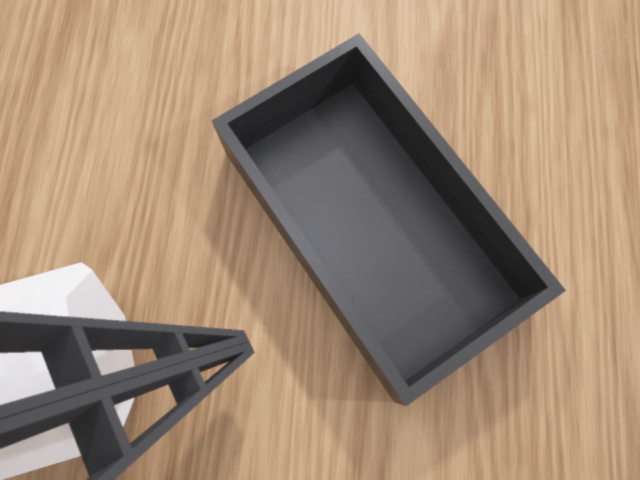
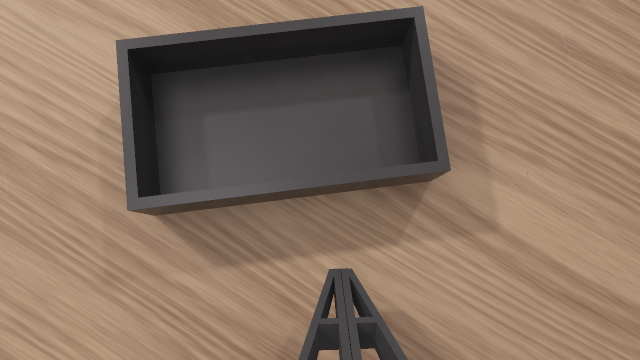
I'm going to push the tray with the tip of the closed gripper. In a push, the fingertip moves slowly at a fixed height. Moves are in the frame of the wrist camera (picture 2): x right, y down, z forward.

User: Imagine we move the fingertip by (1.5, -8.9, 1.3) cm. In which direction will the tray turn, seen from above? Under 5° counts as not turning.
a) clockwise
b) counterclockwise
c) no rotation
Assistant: b

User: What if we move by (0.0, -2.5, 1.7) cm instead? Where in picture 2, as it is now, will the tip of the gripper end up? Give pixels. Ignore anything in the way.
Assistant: (338, 204)

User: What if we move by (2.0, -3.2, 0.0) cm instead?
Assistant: (395, 188)

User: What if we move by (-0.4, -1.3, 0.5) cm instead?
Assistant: (329, 237)
